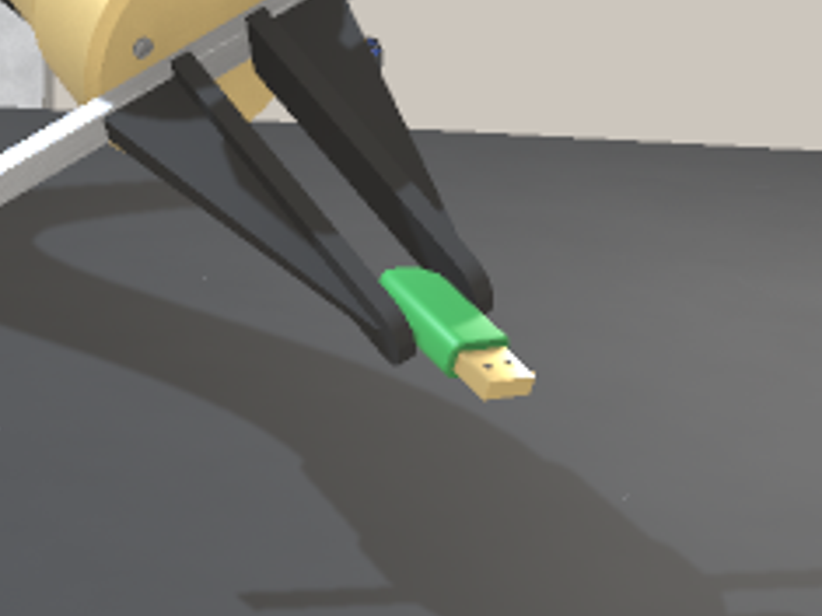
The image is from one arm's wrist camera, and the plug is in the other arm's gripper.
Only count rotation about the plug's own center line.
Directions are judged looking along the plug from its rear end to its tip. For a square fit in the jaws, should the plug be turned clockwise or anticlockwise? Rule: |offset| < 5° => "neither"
clockwise
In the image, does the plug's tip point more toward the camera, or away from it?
toward
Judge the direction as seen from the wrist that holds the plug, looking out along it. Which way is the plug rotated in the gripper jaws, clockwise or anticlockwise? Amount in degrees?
anticlockwise, 28°
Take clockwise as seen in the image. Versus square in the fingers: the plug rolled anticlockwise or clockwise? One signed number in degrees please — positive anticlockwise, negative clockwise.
-28
